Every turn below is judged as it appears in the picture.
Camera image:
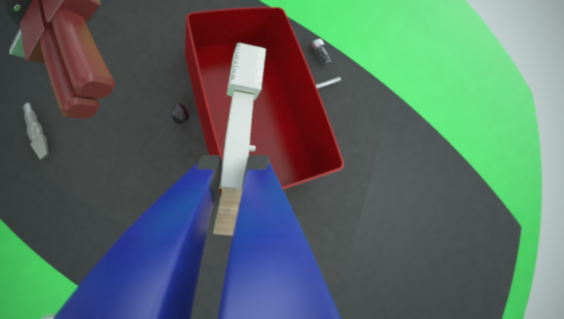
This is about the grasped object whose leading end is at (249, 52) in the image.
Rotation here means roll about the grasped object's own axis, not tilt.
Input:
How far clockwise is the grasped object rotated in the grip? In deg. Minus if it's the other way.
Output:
19
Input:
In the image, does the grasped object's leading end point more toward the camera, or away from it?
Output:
away
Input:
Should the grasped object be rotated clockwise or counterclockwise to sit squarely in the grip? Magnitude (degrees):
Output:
counterclockwise, 19°
